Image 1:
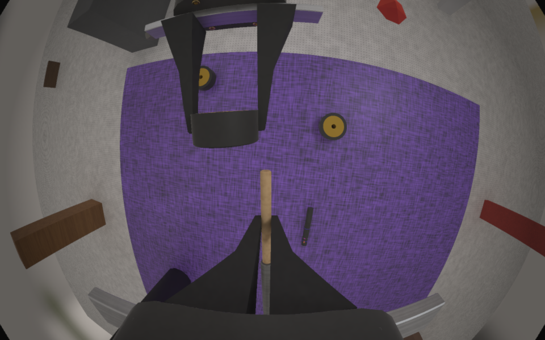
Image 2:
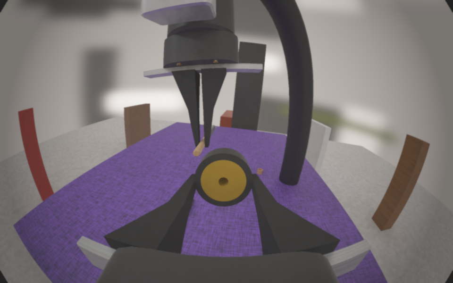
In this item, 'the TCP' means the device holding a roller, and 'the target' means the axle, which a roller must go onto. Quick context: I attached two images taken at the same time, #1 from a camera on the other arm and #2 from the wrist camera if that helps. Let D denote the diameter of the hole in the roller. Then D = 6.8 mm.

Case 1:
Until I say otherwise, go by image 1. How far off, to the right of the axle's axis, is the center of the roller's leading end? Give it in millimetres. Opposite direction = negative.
-22.7
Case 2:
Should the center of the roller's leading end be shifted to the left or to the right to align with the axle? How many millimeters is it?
right, 22.7 mm
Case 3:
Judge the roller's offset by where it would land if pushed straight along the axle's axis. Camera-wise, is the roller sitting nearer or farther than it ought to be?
farther
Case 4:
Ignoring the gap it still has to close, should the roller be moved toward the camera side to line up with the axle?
Yes
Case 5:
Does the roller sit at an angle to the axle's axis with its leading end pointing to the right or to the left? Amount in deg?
right, 1°
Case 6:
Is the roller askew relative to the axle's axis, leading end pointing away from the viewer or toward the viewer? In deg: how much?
away, 4°
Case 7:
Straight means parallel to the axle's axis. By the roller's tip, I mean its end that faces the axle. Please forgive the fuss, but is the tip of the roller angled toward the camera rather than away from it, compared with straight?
No
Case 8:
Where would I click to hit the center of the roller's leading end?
(225,141)
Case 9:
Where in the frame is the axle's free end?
(265,170)
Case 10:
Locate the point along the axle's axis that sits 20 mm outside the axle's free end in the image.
(265,134)
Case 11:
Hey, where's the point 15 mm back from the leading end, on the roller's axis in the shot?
(224,117)
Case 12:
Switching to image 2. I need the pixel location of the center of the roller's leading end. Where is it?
(224,172)
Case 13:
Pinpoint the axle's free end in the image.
(196,153)
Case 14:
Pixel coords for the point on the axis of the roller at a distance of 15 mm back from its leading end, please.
(223,179)
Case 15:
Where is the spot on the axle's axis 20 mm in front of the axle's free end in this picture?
(191,161)
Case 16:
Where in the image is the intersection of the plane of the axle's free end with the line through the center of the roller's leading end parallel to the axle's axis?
(224,165)
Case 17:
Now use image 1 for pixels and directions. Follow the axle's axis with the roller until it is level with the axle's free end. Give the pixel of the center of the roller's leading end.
(226,166)
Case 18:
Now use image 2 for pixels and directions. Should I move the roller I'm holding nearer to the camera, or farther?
I should move it nearer.
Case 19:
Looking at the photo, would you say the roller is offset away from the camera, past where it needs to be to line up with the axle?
Yes
